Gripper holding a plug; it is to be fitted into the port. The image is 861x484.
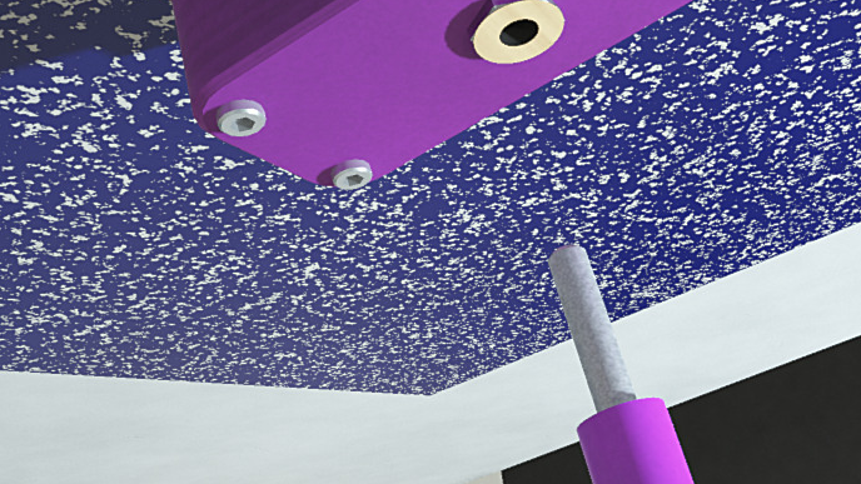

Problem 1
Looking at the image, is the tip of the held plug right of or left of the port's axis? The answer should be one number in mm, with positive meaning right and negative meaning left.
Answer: -3.3

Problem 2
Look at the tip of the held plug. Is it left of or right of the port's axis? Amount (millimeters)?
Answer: 3.3 mm left

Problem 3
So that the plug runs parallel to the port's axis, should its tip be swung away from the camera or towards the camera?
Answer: Towards

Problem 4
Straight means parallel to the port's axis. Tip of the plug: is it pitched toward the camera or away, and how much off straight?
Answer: Away, 2°

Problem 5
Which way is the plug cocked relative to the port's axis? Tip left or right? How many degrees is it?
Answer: 1° right

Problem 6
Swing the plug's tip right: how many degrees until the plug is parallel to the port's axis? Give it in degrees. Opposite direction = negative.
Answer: -1

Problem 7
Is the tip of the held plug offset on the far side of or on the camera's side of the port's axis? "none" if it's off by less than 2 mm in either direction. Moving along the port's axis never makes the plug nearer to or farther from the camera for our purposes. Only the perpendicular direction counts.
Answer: Far side

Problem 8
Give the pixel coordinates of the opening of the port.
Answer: [519, 32]

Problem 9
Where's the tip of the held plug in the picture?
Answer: [565, 251]

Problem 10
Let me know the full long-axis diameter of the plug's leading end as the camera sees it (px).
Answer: 27

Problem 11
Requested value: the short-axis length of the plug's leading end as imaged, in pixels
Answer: 11

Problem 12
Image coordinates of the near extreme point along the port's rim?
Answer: [515, 20]

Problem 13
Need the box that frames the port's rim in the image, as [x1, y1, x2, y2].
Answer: [499, 18, 538, 46]

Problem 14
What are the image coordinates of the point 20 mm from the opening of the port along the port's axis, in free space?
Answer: [576, 186]

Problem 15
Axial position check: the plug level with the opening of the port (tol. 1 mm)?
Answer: No

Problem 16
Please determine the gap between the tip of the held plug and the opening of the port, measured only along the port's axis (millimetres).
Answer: 25.1

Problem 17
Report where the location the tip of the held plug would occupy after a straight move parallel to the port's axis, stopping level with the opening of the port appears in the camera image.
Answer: [496, 58]
